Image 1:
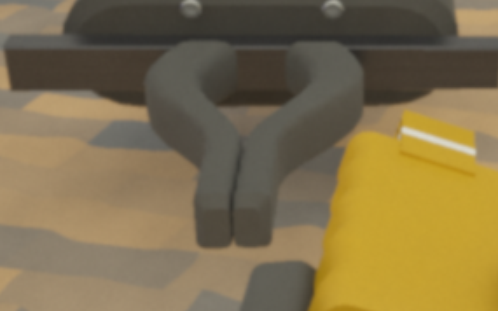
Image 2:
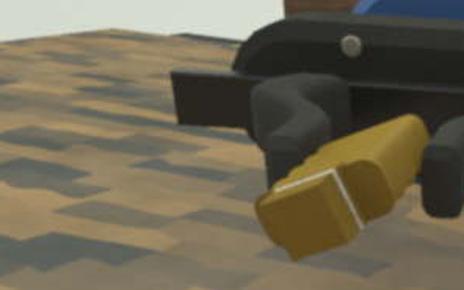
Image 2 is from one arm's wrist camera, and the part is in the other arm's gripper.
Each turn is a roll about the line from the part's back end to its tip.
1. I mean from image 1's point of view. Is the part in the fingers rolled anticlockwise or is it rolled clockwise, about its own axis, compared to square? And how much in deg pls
23° clockwise
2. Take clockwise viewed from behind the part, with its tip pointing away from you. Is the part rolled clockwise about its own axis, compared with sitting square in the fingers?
yes
